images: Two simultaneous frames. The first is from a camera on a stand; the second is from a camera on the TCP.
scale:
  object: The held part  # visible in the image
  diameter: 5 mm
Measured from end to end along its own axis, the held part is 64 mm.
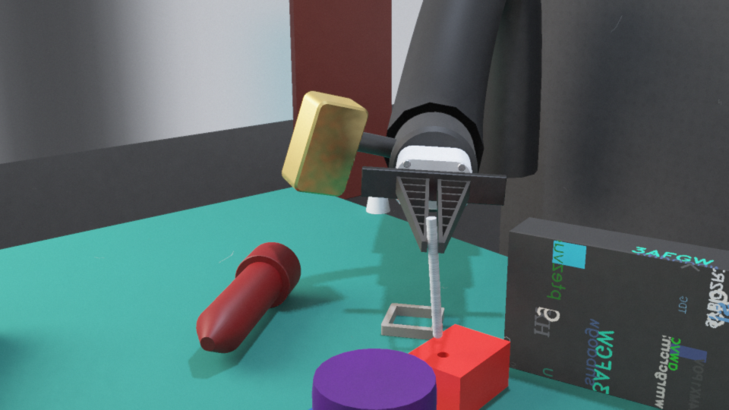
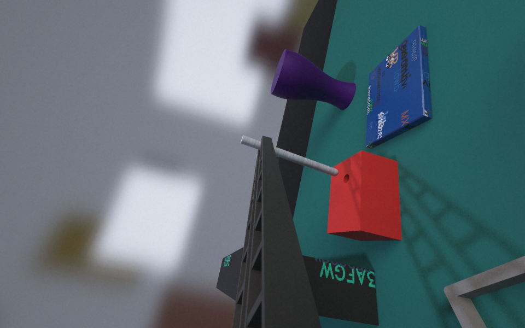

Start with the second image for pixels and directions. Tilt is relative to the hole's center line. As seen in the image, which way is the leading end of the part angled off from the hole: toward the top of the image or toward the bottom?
bottom
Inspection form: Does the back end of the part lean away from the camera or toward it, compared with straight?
The back end leans 2° toward the camera.
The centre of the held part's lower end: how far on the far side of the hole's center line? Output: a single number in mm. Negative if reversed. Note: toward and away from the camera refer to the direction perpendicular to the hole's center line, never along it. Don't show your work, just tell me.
-2.8
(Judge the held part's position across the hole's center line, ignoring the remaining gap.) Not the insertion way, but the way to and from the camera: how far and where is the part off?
2.8 mm too close to the camera
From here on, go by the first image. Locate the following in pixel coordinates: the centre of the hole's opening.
x=443, y=354
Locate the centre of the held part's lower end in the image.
x=438, y=338
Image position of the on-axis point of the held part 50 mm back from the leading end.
x=432, y=245
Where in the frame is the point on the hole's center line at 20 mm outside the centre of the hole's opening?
x=444, y=318
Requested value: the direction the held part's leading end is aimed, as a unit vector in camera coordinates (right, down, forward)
[0.08, 0.96, 0.28]
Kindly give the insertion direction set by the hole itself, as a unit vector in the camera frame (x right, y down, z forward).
[0.01, 0.96, 0.29]
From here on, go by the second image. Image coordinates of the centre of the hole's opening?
x=346, y=178
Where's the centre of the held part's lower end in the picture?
x=337, y=173
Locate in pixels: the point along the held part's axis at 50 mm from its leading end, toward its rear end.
x=264, y=147
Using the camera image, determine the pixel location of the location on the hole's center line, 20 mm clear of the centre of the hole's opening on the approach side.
x=318, y=170
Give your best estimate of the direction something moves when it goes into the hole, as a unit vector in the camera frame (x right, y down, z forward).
[0.95, 0.26, 0.16]
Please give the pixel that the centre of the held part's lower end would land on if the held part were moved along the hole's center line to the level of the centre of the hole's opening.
x=349, y=176
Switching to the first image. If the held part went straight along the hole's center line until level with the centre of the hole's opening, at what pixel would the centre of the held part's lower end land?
x=437, y=353
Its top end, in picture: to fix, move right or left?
right
